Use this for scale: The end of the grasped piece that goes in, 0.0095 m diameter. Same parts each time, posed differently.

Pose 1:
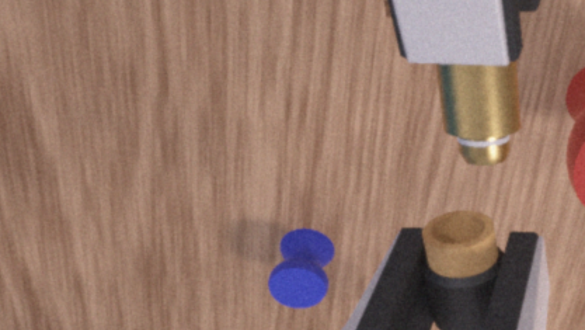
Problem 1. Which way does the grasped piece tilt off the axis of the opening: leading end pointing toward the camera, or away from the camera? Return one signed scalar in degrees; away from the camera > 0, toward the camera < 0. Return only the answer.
-10

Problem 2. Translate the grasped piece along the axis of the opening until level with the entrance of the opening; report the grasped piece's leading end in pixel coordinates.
(495, 228)

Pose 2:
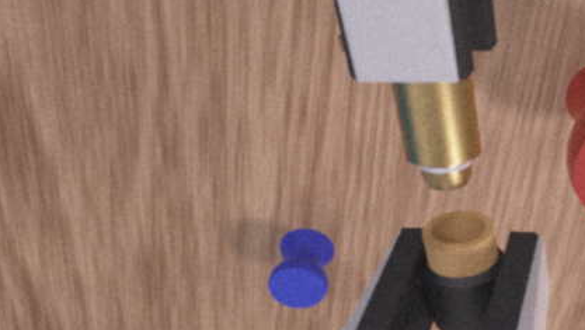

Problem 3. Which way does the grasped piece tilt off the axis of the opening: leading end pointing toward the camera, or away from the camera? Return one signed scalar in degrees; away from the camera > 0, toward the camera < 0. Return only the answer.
-7

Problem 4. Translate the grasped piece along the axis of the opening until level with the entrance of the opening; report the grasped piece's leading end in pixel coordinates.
(456, 227)

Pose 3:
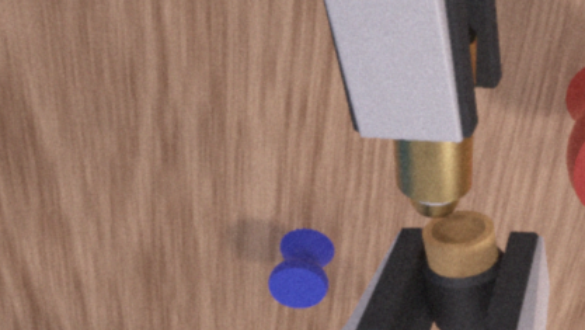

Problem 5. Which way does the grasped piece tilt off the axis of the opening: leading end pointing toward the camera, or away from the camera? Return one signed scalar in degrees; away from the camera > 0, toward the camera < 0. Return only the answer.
8

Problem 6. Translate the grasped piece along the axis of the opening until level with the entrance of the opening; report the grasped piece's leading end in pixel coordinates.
(439, 228)

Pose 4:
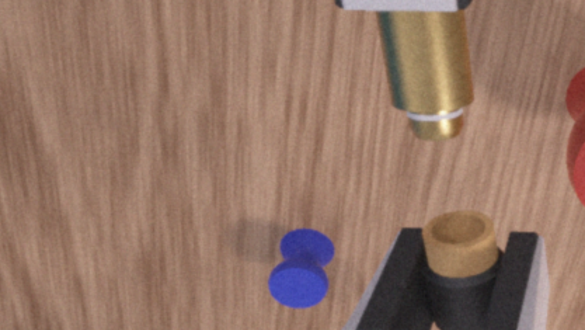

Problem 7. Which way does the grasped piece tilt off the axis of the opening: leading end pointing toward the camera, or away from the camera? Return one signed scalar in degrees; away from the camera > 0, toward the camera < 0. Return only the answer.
-7

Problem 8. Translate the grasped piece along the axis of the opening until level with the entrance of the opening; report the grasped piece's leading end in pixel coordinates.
(457, 237)

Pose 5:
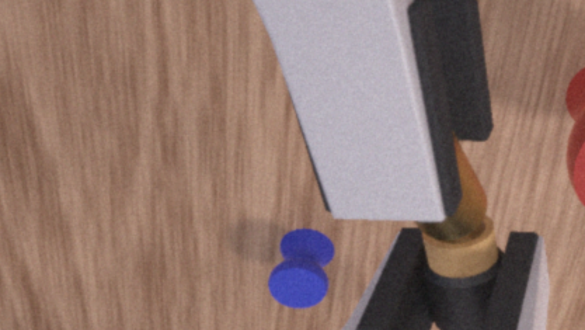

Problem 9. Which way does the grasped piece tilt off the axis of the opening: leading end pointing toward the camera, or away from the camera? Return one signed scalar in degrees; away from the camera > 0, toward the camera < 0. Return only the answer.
30

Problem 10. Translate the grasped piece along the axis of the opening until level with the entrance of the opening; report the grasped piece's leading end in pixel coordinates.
(462, 235)

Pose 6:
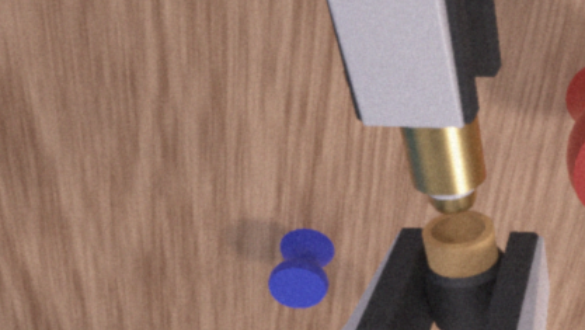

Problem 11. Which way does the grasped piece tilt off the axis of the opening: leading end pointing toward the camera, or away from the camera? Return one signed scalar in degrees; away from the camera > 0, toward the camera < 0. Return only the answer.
0

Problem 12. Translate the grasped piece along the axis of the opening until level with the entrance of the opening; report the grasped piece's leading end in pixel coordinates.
(458, 228)

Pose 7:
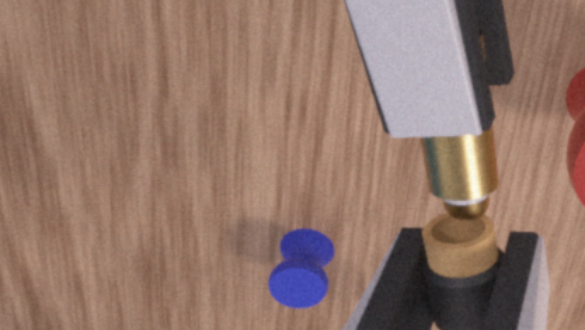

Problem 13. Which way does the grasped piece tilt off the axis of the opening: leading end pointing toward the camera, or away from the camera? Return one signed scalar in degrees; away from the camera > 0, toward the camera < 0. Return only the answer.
-4

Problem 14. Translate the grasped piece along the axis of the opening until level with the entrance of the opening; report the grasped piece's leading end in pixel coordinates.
(468, 212)

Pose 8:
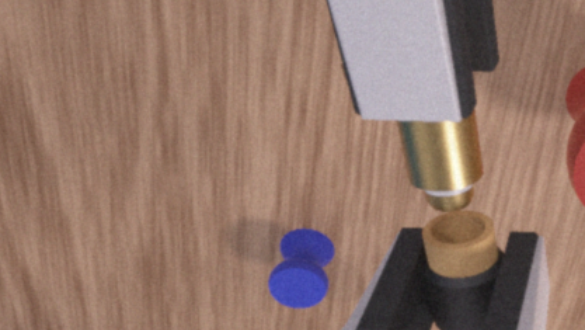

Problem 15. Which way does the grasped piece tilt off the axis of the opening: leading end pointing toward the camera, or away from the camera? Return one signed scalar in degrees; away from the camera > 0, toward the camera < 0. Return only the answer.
-3

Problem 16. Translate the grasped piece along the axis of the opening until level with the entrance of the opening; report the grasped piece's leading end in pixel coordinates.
(456, 228)
